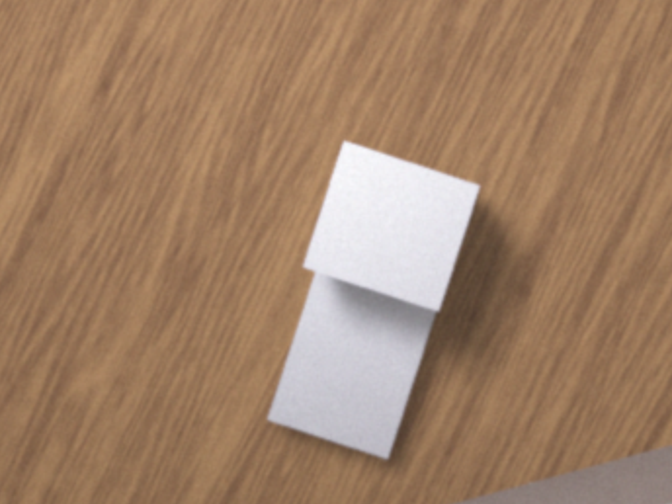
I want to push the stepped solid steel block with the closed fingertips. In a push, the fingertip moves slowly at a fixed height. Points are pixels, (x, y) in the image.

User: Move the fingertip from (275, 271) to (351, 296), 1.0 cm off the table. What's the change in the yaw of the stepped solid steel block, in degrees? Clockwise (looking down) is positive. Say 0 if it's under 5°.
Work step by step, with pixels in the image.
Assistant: In the image, it goes mostly right.
The center of mass is at (384, 261).
The push's line passes below the center of mass.
Pushing right, below the center of mass, turns it counterclockwise.
Answer: -15
